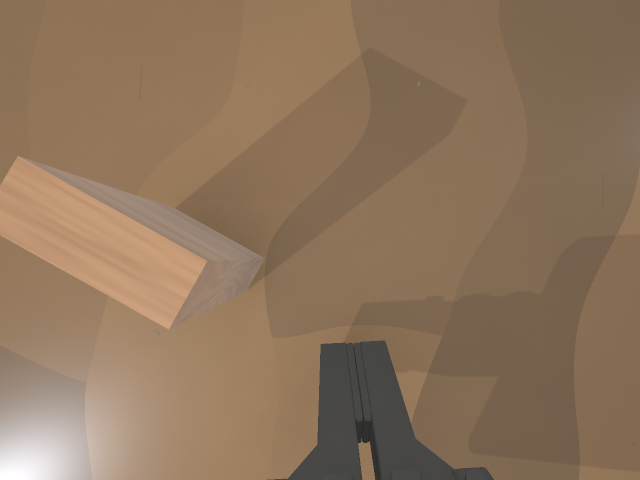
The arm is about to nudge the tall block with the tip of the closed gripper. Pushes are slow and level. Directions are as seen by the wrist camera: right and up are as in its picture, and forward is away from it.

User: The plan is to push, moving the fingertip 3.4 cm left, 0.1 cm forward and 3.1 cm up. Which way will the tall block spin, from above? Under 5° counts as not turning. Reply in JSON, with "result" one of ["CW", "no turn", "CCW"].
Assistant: {"result": "CCW"}

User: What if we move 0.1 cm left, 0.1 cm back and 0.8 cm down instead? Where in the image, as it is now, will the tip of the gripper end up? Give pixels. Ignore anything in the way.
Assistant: (349, 379)

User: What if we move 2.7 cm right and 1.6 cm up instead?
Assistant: (436, 305)
